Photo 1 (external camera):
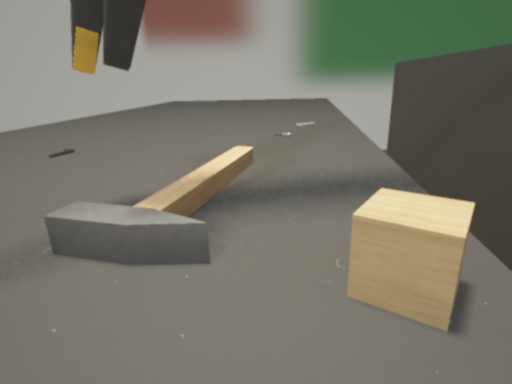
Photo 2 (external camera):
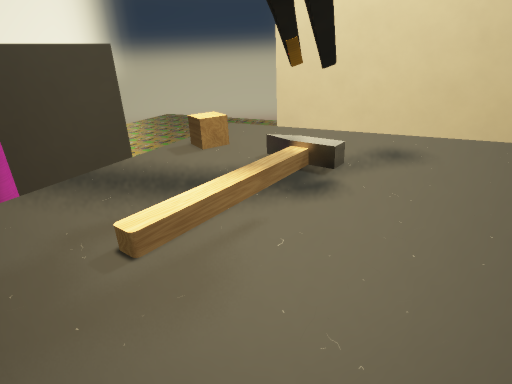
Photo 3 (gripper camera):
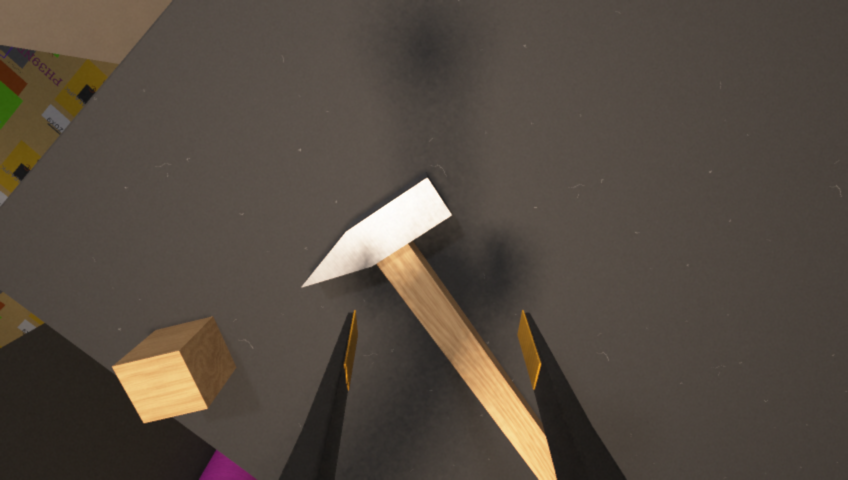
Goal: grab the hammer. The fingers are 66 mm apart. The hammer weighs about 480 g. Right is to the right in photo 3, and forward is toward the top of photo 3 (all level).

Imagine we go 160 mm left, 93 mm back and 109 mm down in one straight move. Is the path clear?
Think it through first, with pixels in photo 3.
Path of the gripper's tip: (438, 322) to (207, 364)
Height above the table: 108 mm to -1 mm
After 146 mm, a finger hits the cube at (191, 377).
Answer: No
